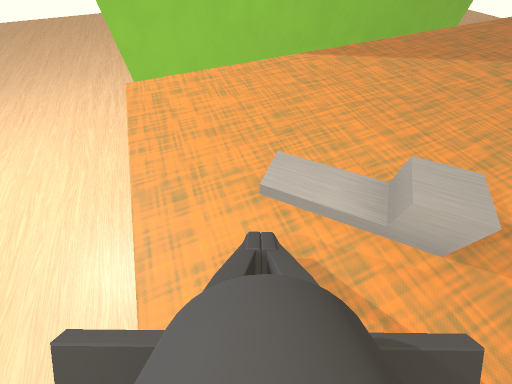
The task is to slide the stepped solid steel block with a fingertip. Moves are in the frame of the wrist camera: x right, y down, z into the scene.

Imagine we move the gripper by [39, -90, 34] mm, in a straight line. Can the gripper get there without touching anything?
Yes.

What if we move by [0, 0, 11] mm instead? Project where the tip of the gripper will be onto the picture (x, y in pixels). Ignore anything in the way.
[260, 241]
